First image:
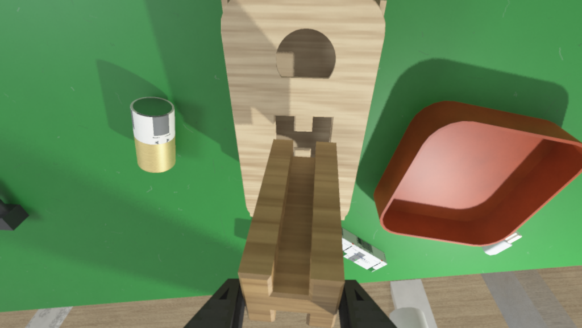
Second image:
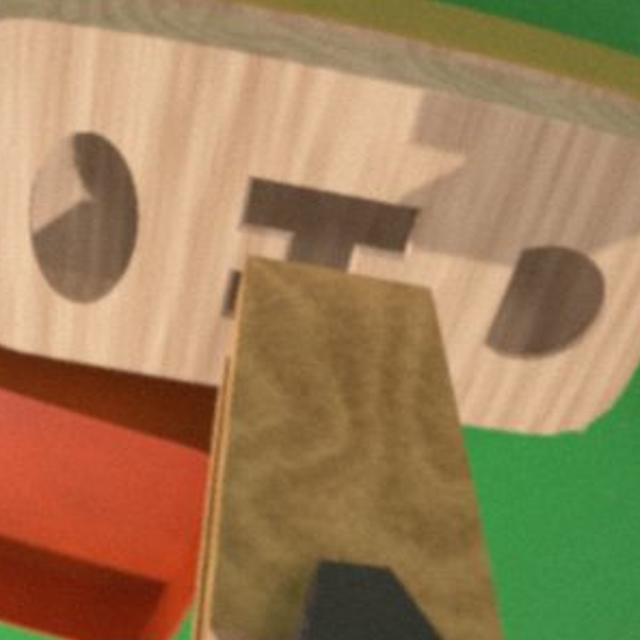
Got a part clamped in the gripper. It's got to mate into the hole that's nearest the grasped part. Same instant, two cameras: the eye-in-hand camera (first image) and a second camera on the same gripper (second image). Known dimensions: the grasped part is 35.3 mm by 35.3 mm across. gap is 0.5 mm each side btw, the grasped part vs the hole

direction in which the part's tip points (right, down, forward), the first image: [0.09, -0.62, 0.78]
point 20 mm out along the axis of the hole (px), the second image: [319, 320]
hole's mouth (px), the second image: [318, 264]
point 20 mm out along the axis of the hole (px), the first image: [302, 158]
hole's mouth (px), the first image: [302, 140]
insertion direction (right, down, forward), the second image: [0.00, -0.60, 0.80]
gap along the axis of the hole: 25.7 mm
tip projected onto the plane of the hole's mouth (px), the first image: [304, 140]
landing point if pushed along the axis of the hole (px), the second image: [319, 269]
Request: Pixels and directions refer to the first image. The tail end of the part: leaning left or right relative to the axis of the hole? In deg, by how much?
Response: left, 3 degrees
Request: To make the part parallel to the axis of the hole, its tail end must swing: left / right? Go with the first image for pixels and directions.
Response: right
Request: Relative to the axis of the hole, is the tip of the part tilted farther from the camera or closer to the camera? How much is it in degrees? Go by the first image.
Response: 0 degrees
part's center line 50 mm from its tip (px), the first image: [297, 231]
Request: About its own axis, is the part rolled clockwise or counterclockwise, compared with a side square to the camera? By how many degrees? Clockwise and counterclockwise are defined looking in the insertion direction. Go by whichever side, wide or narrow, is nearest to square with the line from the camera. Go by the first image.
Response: counterclockwise, 2 degrees
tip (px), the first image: [303, 164]
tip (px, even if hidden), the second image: [319, 342]
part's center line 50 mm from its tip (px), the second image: [324, 535]
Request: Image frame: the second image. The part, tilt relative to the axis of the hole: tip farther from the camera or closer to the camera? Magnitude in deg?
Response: farther, 3 degrees
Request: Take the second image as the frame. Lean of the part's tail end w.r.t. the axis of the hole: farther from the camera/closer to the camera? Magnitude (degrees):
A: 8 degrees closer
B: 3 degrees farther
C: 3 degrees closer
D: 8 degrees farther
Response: C
